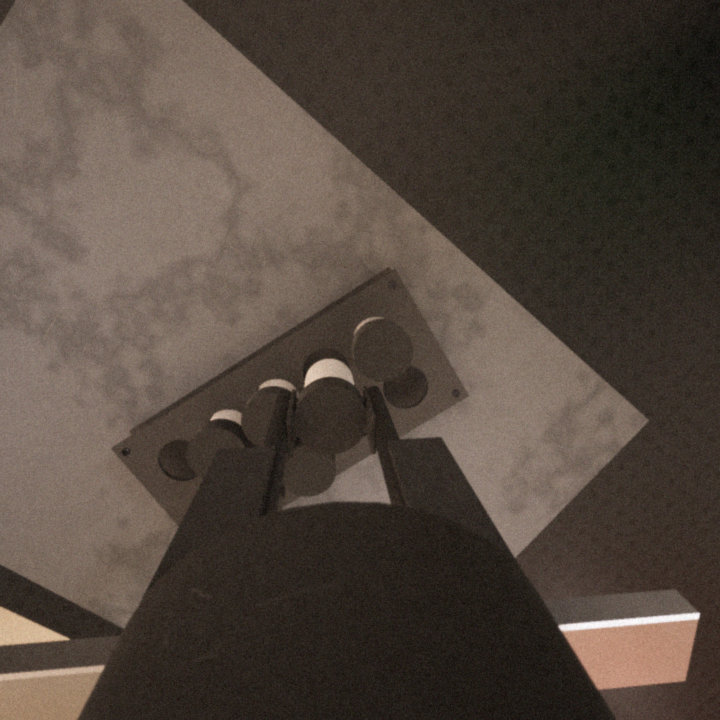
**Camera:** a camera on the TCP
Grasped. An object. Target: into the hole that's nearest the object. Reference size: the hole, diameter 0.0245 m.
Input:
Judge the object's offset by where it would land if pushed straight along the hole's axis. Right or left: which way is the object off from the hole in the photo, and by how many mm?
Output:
Right, 1.3 mm
